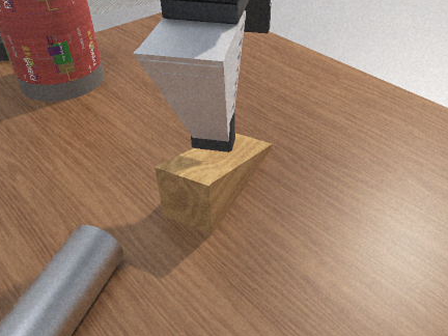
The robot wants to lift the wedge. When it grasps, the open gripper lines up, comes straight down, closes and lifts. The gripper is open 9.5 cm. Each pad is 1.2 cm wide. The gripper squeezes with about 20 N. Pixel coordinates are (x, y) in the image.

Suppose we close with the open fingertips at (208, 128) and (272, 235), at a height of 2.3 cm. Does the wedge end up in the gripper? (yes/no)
no
